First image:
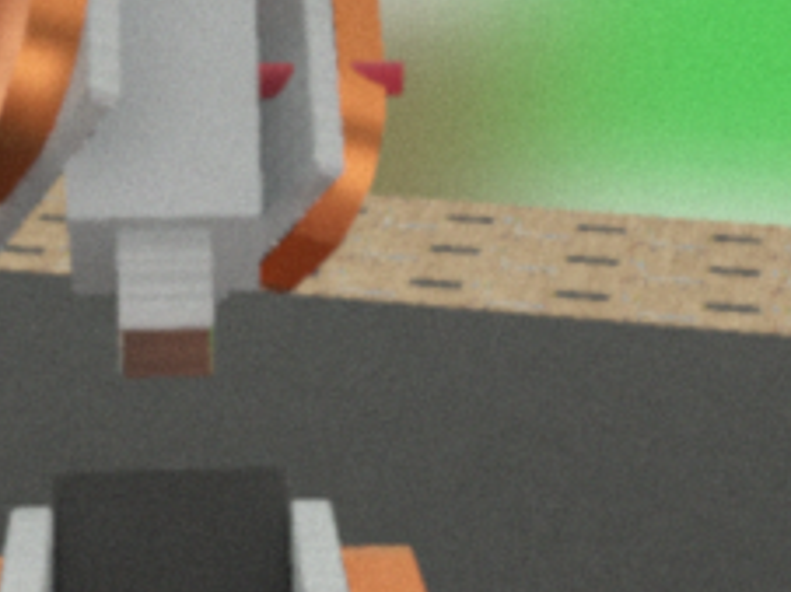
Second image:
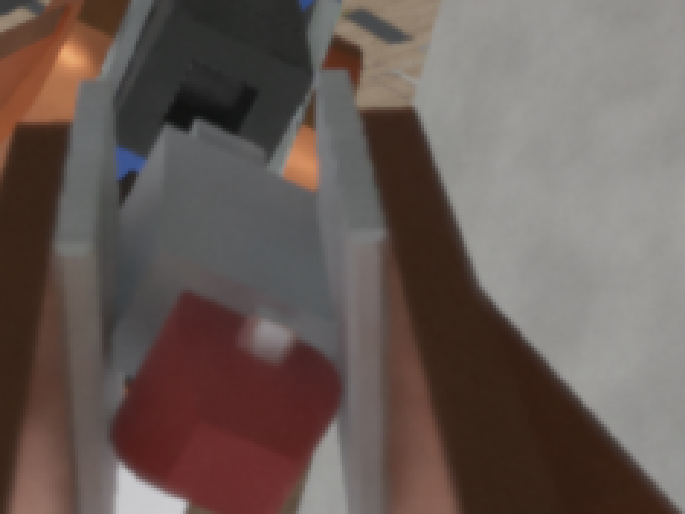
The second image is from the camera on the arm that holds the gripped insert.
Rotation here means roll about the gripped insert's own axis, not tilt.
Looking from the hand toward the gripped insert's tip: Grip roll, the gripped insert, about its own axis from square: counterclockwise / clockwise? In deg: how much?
29° clockwise
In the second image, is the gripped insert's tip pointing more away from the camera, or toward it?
away
